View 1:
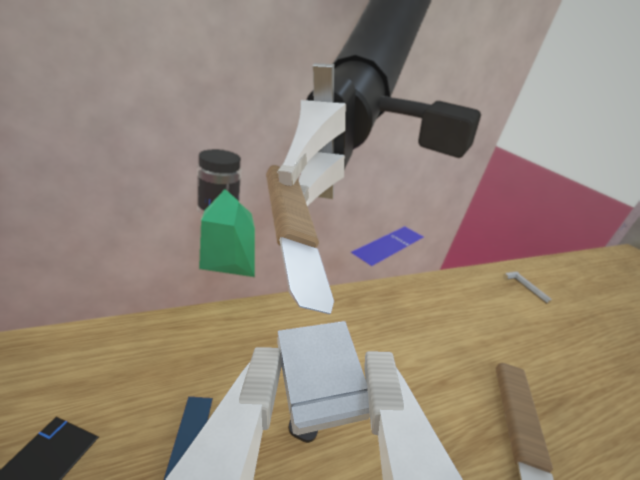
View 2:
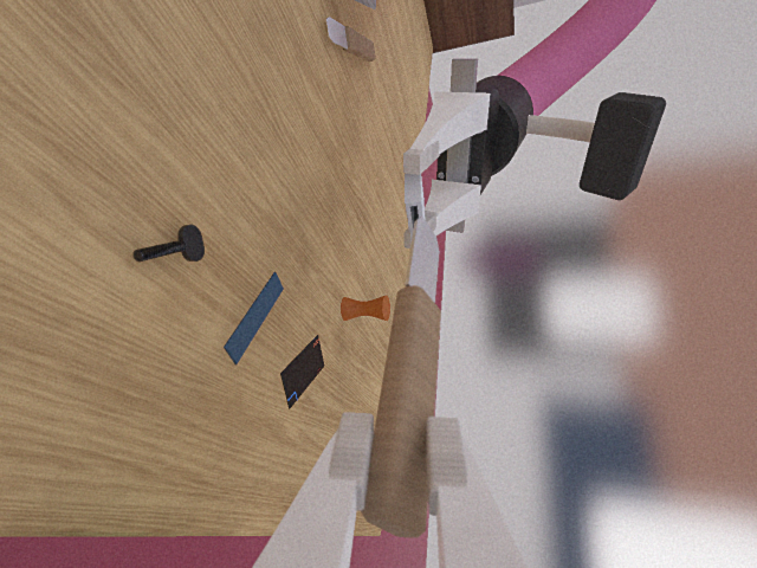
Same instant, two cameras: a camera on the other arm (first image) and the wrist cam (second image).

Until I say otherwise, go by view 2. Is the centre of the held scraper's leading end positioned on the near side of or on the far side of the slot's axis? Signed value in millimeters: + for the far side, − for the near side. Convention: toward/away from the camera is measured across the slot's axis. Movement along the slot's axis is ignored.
-3

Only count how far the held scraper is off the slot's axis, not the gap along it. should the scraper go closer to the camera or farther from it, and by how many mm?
farther from the camera, 3 mm

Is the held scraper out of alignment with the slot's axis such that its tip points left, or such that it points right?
right

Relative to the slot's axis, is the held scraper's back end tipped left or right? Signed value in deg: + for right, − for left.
-7

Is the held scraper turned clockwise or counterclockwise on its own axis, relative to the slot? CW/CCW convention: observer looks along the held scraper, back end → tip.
counterclockwise

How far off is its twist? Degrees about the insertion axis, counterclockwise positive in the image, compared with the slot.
+24

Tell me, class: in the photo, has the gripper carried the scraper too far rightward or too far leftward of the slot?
It has carried it too far rightward.

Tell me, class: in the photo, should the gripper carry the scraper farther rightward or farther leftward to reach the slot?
It should carry it farther leftward.

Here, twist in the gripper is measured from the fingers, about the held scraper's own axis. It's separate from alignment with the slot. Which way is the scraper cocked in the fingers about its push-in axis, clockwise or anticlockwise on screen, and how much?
anticlockwise, 32°

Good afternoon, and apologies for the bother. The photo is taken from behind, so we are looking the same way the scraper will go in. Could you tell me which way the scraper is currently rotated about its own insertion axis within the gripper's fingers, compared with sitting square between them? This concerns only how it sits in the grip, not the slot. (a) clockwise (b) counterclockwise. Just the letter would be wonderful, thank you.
b

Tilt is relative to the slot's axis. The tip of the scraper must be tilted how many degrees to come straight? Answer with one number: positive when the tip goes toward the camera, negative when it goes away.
+3°

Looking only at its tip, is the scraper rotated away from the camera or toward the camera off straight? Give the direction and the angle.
Away from the camera, 3°
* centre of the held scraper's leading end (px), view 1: [315, 310]
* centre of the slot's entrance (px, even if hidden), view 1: [311, 331]
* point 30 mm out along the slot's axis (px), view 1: [297, 278]
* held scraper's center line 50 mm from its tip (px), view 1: [298, 241]
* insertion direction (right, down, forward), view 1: [0.24, 0.66, -0.71]
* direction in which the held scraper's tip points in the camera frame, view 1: [0.19, 0.57, -0.80]
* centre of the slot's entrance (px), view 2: [416, 223]
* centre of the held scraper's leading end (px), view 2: [428, 226]
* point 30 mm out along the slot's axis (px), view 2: [417, 267]
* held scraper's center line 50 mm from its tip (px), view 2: [419, 304]
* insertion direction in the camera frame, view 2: [0.03, -0.78, 0.63]
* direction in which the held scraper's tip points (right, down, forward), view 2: [0.16, -0.74, 0.65]
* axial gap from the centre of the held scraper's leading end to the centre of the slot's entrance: 6 mm
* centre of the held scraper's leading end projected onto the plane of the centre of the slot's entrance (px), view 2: [428, 218]
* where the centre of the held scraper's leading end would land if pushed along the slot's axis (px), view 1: [318, 321]

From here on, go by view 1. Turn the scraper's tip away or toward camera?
away
